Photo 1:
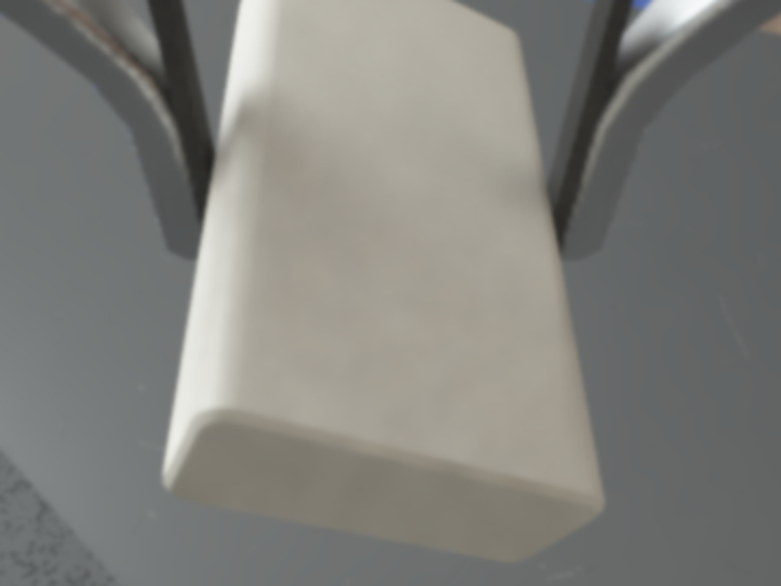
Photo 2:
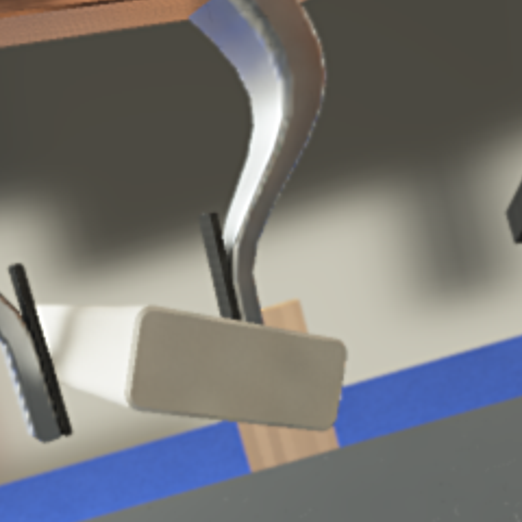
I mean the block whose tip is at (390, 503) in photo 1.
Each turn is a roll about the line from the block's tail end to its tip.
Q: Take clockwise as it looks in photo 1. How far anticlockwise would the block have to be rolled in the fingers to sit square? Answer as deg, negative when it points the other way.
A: +25

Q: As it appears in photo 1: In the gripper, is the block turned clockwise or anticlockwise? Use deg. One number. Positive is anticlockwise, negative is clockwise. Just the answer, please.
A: -25

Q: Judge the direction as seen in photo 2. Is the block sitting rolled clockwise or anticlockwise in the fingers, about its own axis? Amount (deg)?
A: 25° clockwise
